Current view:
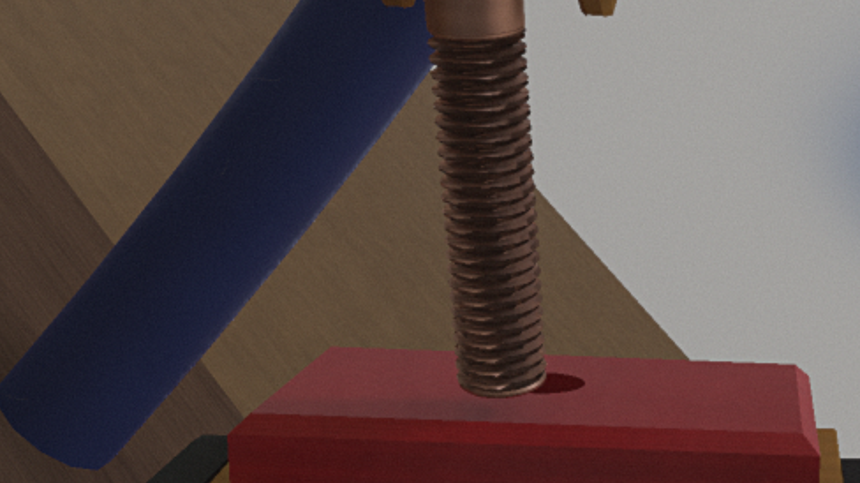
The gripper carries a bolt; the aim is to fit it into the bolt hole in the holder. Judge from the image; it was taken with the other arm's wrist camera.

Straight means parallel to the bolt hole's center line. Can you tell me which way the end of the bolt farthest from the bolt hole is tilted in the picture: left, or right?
Left
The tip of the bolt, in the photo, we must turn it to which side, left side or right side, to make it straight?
left
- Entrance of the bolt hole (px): (540, 382)
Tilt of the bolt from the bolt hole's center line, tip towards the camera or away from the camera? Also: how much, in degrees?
12° away
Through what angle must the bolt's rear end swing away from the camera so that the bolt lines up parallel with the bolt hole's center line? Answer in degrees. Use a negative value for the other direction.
12
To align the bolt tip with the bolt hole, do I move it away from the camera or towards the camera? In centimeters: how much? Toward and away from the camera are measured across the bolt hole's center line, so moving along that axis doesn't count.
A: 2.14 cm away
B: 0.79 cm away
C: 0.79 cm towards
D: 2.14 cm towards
B
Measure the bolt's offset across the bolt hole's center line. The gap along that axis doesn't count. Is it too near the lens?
Yes
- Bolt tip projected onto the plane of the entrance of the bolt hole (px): (502, 410)
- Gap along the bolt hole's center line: 0.21 cm
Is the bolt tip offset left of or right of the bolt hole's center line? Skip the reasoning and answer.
Left
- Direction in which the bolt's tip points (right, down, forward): [-0.01, 0.89, 0.45]
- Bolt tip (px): (502, 380)
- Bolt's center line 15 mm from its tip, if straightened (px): (502, 152)
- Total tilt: 12°
